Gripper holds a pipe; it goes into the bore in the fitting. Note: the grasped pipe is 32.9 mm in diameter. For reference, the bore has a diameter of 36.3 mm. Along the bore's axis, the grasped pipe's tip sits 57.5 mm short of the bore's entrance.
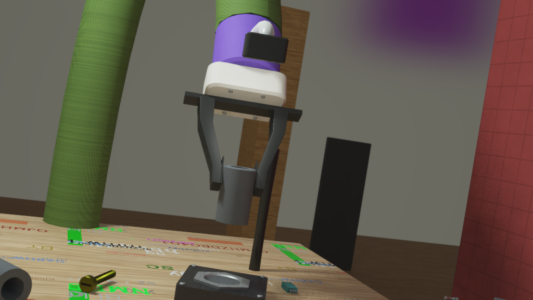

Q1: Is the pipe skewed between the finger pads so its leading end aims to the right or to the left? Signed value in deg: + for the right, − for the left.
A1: 0
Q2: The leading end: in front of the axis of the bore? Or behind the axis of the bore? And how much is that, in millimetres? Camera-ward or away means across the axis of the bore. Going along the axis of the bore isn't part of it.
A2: Hard to tell from this view: somewhere between 14 mm in front and 3 mm behind. A closer look or another angle would help.
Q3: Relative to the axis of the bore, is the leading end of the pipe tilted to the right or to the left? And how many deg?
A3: 0°
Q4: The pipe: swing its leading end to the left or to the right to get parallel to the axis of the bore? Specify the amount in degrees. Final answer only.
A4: 0°
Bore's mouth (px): (222,279)
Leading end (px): (231,221)
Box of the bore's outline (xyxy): [204, 274, 240, 284]
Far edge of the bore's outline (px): (223,275)
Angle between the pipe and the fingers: 33°
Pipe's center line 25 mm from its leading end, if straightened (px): (235,196)
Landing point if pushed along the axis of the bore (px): (222,279)
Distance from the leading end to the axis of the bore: 0 mm
